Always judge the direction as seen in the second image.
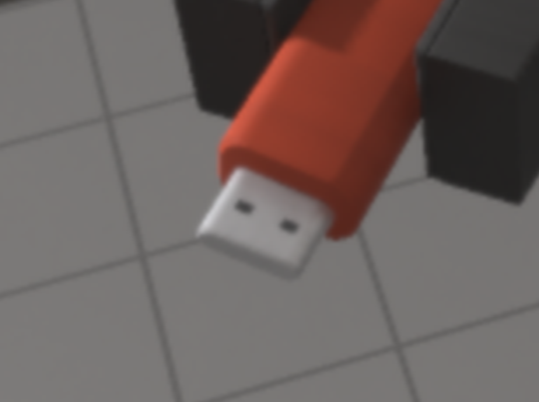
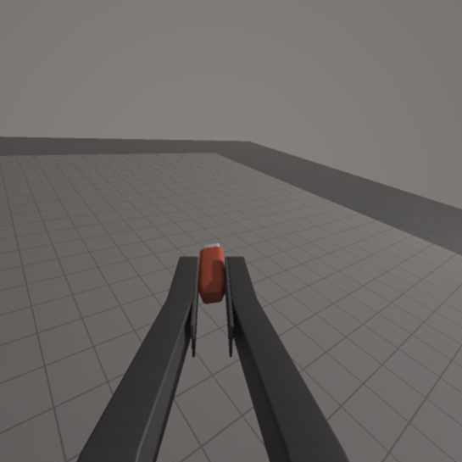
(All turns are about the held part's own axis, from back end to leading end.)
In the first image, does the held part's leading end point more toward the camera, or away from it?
toward
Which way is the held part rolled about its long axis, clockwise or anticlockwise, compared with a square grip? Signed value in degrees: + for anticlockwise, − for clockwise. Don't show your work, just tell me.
11
